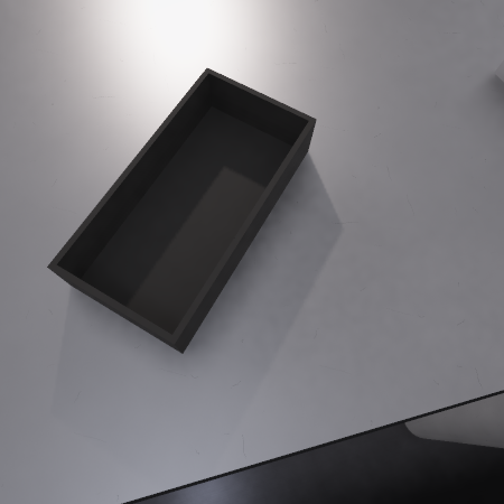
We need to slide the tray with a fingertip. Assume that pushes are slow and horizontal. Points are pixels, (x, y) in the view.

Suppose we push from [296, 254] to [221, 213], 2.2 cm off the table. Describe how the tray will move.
It slides along with almost no turn.
